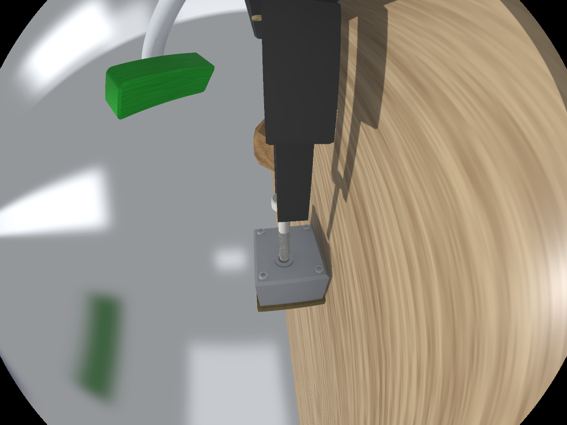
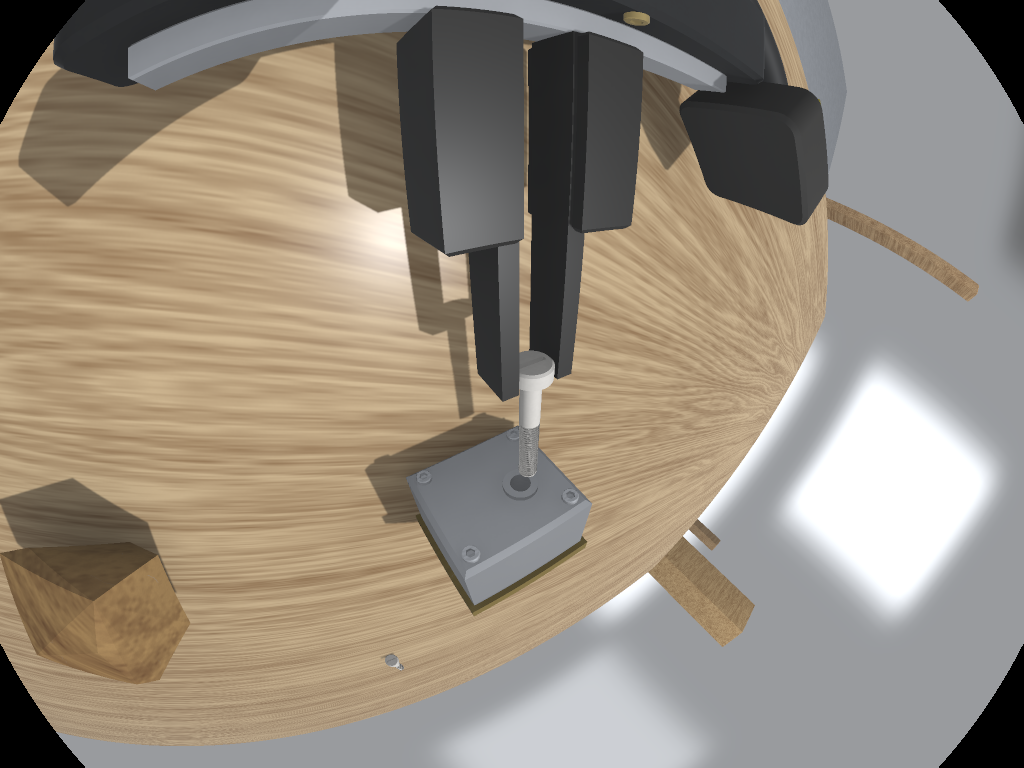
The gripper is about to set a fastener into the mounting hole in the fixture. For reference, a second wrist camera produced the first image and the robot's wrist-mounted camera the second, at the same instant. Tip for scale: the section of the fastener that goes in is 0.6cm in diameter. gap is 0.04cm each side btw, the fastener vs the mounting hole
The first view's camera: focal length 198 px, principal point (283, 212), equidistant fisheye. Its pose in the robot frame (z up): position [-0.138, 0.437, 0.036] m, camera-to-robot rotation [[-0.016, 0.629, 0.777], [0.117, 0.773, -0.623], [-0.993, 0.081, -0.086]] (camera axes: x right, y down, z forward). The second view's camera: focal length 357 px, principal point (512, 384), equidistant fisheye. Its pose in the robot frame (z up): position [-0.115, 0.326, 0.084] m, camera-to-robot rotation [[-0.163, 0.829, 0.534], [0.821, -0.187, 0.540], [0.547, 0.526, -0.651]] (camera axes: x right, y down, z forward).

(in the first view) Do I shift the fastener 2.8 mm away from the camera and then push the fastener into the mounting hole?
Yes. It's already straight, so go ahead.
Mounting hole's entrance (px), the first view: (283, 258)
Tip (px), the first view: (284, 257)
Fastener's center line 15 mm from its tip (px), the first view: (284, 240)
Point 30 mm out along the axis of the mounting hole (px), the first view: (283, 222)
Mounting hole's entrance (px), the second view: (520, 482)
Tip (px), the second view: (527, 470)
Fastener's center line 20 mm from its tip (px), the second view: (529, 427)
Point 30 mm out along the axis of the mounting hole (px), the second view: (521, 419)
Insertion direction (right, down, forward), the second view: [0.01, 0.77, 0.63]
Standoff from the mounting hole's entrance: 4.8 mm
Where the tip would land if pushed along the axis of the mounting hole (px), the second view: (527, 478)
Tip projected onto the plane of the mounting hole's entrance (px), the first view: (284, 262)
